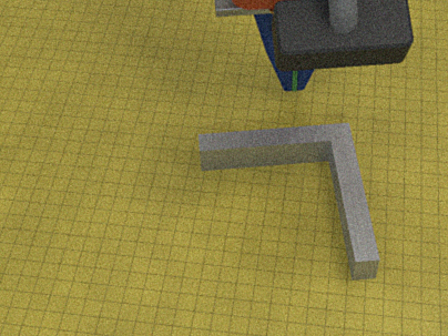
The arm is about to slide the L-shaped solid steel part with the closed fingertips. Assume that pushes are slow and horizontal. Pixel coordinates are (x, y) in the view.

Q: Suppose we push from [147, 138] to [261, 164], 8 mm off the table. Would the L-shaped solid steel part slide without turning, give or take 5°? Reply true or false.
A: true
